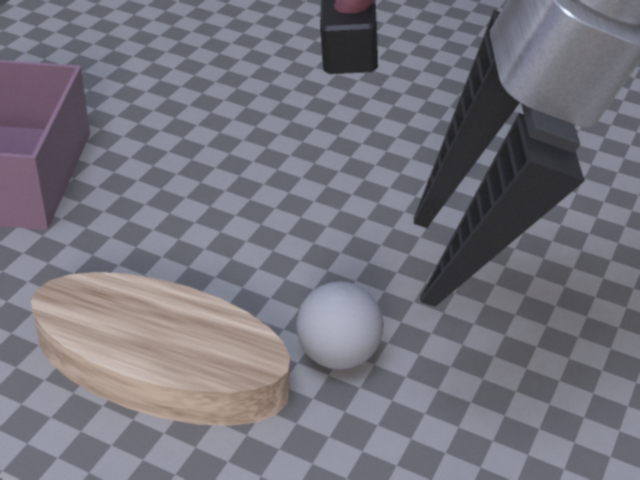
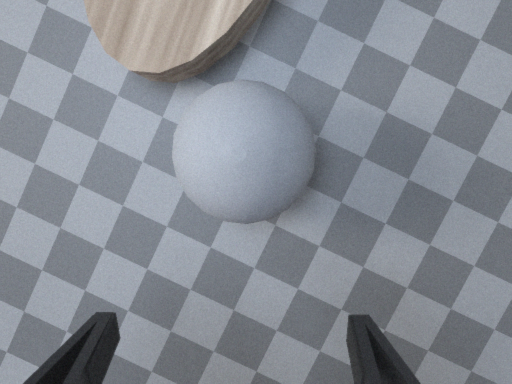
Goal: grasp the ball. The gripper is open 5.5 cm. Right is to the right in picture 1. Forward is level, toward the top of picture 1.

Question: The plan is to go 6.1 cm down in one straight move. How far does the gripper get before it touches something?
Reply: All the way
